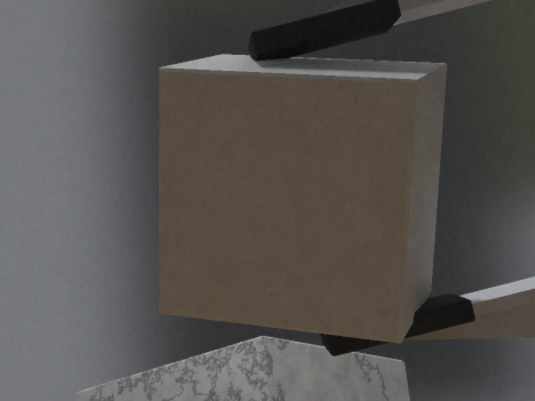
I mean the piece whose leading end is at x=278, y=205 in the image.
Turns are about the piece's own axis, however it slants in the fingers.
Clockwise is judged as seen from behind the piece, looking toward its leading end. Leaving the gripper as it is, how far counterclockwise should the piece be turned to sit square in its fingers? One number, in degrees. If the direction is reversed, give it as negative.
-19
